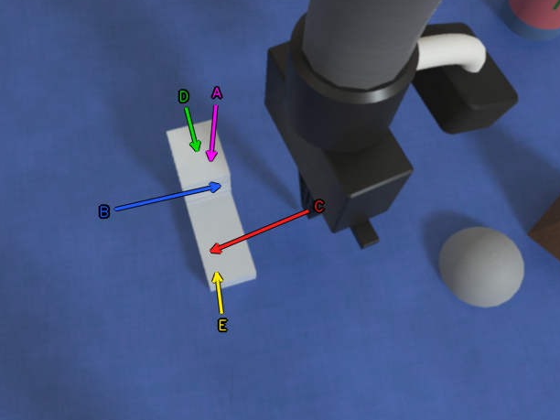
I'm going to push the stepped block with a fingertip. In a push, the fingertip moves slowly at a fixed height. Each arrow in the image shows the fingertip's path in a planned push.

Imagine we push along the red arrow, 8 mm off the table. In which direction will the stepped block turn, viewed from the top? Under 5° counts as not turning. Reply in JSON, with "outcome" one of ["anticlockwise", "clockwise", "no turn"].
{"outcome": "clockwise"}
